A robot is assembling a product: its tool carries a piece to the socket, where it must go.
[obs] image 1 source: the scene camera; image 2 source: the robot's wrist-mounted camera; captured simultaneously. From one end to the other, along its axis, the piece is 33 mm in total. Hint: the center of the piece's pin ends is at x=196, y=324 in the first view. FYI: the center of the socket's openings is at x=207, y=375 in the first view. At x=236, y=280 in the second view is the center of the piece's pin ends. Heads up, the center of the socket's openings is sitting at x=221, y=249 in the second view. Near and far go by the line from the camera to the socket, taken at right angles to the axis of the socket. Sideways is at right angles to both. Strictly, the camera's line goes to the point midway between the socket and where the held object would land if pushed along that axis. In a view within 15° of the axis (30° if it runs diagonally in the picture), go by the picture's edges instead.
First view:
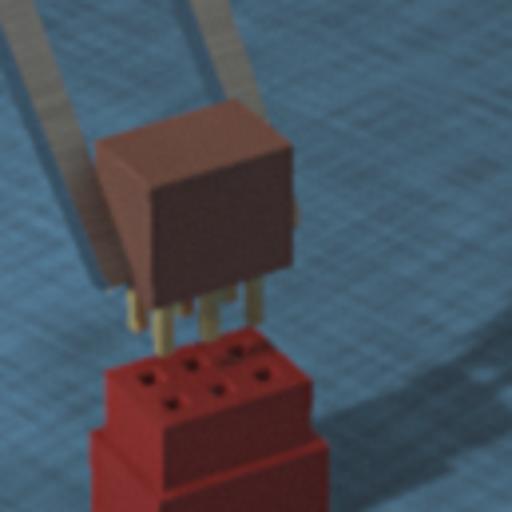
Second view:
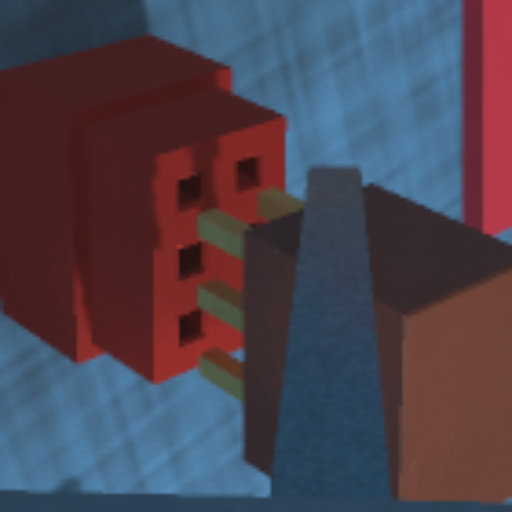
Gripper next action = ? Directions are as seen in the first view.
Shift the piece 0.2 cm right and 0.3 cm to the near side. Then guide it straight in.
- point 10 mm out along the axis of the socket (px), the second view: x=281, y=281
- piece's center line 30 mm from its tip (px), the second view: x=445, y=396
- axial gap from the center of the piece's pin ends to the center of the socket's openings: 0.7 cm
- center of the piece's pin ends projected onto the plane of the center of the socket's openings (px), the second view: x=194, y=257
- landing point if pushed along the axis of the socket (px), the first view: x=197, y=363
